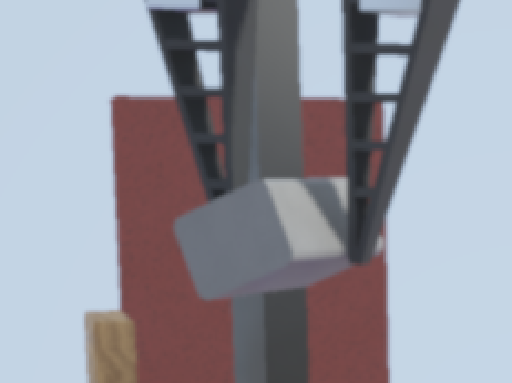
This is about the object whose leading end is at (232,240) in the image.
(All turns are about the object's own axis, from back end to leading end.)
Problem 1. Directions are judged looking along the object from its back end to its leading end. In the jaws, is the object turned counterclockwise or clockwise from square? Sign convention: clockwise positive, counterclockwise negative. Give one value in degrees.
+24
